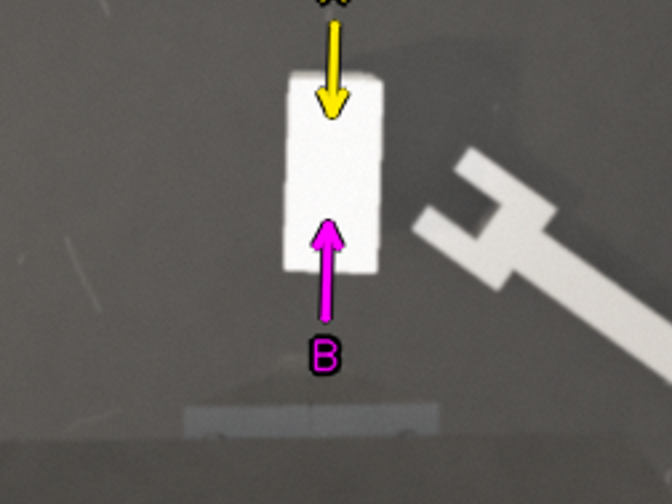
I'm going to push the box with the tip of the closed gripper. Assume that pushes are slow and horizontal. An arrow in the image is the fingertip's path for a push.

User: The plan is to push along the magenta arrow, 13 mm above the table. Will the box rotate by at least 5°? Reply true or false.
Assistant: false
